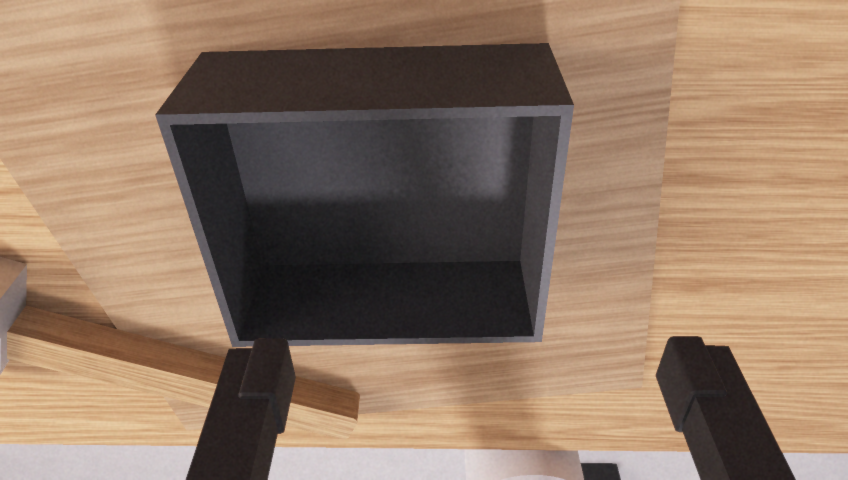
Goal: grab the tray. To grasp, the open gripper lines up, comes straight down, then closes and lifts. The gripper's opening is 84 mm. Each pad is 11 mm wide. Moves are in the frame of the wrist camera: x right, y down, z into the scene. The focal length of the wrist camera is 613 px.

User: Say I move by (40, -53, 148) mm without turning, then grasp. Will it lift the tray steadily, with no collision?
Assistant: Yes
